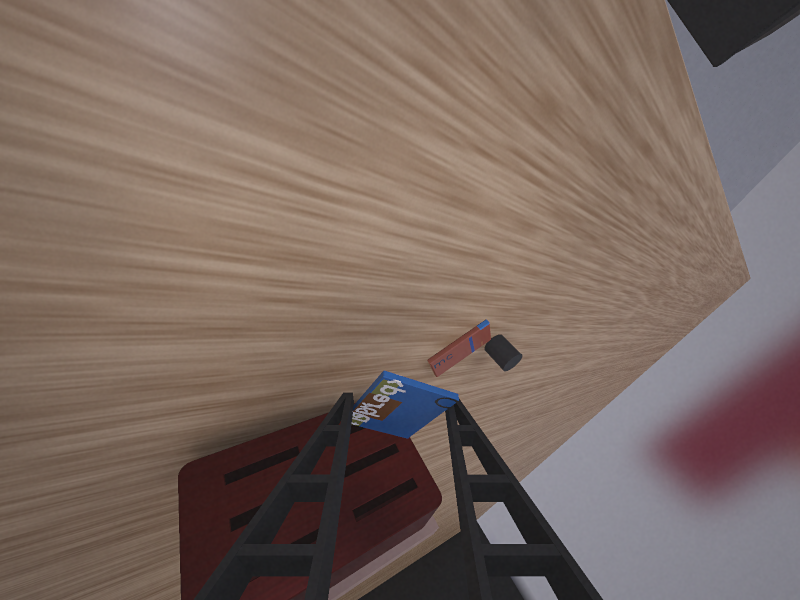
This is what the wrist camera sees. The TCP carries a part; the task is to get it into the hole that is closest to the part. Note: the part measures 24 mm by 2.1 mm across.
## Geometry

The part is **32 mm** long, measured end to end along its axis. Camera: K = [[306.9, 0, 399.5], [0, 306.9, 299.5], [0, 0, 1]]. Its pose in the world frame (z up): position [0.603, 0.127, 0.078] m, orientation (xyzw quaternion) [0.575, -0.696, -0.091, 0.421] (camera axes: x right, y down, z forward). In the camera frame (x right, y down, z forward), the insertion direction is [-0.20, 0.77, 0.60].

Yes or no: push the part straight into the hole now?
No. Swing the part's tail end 17° left and 3° to the far side, pivoting on its leading end. Twist it 30° counterclockwise, as seen from its tail end. Shift the part 0.9 mm right and 1.9 mm to the far side. Then slide it straight in.
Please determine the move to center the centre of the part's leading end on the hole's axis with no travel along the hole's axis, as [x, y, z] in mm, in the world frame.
[-0.4, -1.9, -0.8]
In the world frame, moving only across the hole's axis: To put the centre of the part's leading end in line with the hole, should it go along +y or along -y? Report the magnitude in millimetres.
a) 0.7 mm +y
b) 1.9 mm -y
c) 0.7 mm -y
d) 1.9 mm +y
b
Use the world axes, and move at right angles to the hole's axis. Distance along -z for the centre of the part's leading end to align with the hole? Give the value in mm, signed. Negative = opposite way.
0.8
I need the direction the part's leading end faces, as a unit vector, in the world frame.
[-0.90, 0.37, -0.23]
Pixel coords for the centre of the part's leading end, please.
(376, 427)
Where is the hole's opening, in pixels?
(369, 459)
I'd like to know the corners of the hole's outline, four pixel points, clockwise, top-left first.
(337, 469), (395, 443), (399, 451), (341, 478)
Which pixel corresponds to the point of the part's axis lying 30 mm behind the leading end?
(419, 388)
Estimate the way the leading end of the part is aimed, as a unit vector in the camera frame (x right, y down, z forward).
[-0.45, 0.63, 0.63]
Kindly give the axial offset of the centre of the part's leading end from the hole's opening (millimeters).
27.2 mm
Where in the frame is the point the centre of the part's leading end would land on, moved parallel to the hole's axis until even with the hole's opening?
(366, 463)
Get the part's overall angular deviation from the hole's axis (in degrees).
17°
